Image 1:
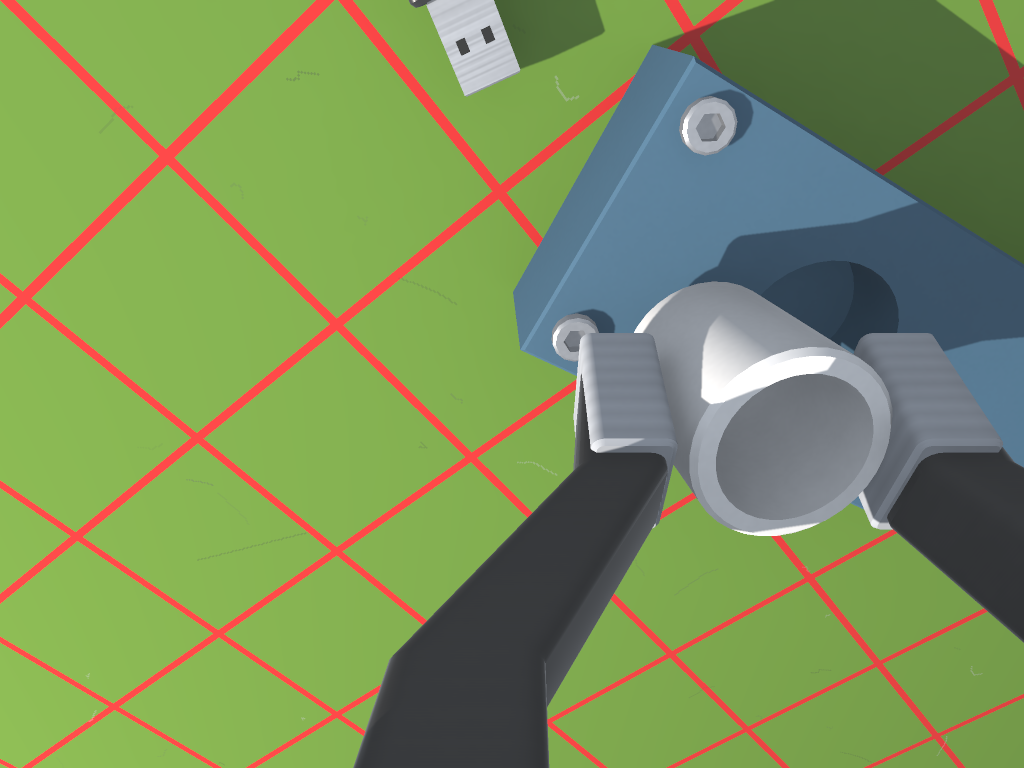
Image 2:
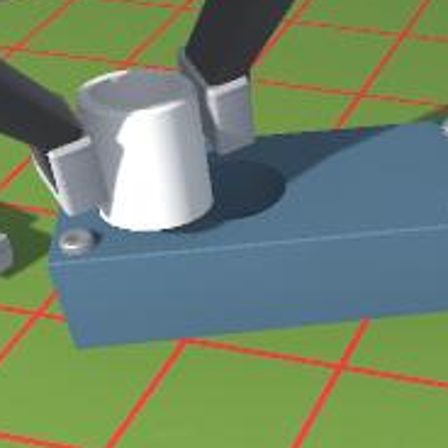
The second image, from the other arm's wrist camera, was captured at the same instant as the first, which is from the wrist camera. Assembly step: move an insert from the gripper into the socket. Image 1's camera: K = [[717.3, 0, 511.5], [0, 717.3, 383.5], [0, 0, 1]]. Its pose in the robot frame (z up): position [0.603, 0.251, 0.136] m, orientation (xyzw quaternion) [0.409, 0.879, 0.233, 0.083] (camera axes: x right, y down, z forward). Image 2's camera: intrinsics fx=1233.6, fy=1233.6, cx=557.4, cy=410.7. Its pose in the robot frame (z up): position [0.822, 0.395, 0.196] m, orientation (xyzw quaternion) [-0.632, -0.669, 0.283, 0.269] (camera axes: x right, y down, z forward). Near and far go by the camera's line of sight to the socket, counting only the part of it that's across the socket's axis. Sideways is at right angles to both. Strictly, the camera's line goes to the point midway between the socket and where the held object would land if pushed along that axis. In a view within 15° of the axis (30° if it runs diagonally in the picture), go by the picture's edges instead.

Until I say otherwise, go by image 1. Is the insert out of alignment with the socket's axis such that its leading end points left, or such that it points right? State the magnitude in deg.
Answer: 7° left
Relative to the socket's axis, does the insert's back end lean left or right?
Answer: Right
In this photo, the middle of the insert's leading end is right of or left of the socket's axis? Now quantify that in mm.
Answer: 14 mm left
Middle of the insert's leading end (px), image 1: (703, 362)
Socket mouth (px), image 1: (817, 338)
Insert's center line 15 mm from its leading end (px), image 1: (754, 410)
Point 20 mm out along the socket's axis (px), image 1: (890, 411)
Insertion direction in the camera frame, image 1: [-0.04, -0.48, 0.88]
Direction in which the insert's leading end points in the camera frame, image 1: [-0.14, -0.40, 0.91]
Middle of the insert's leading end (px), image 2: (156, 204)
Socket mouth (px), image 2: (233, 189)
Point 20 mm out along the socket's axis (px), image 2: (215, 105)
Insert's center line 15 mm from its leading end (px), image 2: (144, 135)
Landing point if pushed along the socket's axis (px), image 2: (161, 220)
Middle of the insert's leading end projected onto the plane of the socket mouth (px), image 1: (695, 348)
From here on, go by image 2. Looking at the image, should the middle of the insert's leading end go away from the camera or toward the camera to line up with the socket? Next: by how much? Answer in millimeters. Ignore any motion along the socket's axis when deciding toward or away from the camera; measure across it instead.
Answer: 7 mm away
